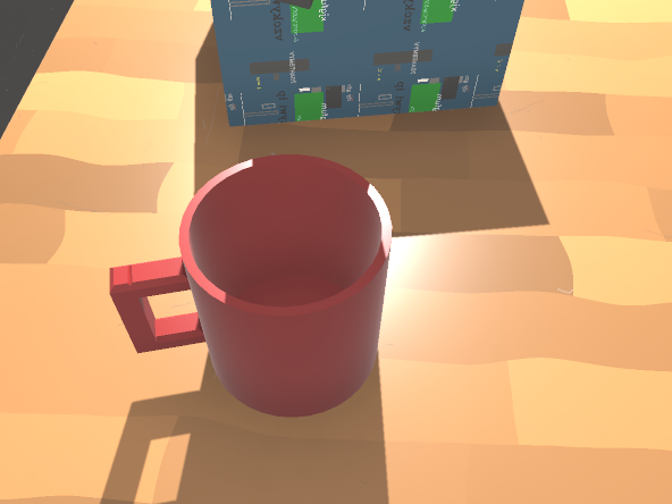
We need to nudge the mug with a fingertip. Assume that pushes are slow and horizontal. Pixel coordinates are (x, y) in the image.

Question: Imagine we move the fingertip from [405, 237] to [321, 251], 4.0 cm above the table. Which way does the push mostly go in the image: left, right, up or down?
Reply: left

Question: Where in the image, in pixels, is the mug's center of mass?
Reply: [275, 301]

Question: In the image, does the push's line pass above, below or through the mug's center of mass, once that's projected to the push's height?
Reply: Above it

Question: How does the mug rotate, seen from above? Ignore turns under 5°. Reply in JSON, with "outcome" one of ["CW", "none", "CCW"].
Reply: {"outcome": "CCW"}
